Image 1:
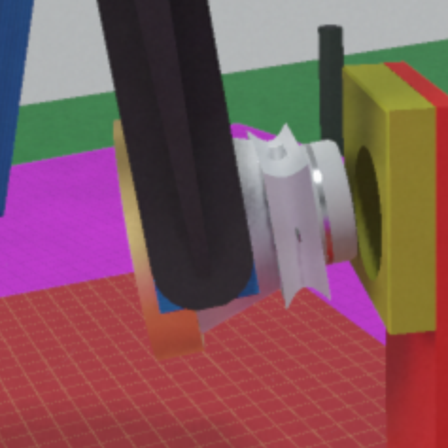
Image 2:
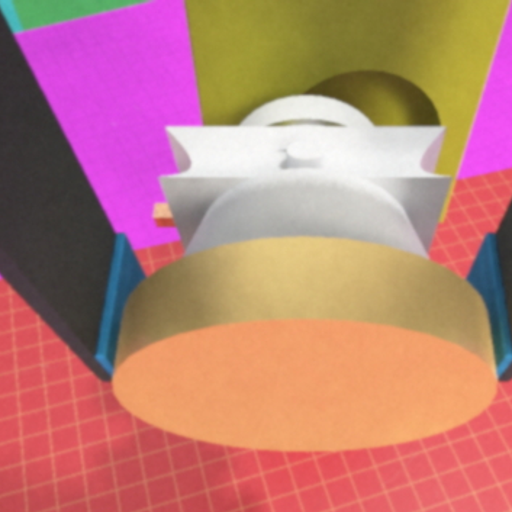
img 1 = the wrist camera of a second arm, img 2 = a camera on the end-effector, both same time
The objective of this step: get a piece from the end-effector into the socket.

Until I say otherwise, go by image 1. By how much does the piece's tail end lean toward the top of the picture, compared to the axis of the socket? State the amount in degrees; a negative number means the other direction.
-7
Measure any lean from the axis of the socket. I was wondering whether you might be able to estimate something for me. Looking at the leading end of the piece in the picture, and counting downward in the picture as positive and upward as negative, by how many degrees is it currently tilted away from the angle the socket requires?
-7°
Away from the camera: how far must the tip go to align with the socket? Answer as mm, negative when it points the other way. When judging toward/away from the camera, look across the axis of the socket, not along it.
-9.8
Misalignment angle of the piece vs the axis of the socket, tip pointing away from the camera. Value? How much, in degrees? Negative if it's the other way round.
-4
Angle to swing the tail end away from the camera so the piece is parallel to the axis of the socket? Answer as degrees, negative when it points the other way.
-4
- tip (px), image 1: (344, 198)
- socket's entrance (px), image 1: (367, 212)
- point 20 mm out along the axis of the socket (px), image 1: (284, 219)
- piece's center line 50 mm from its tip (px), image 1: (140, 238)
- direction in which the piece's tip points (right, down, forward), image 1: [0.97, -0.18, 0.15]
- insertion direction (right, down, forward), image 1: [0.98, -0.06, 0.20]
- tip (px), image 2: (307, 155)
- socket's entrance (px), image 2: (359, 145)
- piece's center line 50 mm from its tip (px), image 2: (305, 399)
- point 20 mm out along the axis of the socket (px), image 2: (367, 219)
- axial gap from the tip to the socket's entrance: 3.6 mm
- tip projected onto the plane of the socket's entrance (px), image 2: (306, 143)
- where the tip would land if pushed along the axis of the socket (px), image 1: (358, 197)
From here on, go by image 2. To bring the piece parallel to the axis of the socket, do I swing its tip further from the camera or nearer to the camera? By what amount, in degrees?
further, 7°
